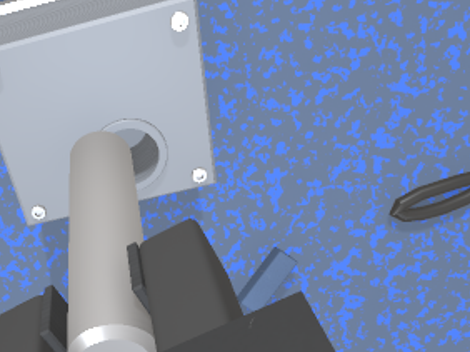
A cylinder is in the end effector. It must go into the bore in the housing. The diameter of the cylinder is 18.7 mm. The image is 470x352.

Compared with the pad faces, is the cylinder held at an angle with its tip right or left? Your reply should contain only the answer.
right

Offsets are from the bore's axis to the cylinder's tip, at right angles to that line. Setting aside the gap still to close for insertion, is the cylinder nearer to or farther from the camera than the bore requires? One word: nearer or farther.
nearer

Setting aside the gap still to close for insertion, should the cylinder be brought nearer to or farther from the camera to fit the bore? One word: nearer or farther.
farther

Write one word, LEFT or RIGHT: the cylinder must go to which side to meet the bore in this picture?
RIGHT

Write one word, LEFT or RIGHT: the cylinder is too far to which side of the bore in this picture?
LEFT

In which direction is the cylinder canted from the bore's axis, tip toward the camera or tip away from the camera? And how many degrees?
toward, 4.9°

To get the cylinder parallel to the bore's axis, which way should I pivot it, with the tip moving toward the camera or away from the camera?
away

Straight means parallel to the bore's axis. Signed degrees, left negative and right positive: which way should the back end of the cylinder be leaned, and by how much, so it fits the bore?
+2.6°
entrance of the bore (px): (128, 158)
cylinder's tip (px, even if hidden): (100, 155)
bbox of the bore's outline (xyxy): [97, 128, 159, 185]
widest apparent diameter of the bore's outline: 63 px
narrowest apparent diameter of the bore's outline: 56 px
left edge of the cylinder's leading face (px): (76, 159)
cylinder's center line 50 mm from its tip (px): (107, 266)
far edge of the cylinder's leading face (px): (104, 175)
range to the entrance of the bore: 17.5 cm
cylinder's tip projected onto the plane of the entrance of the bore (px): (99, 152)
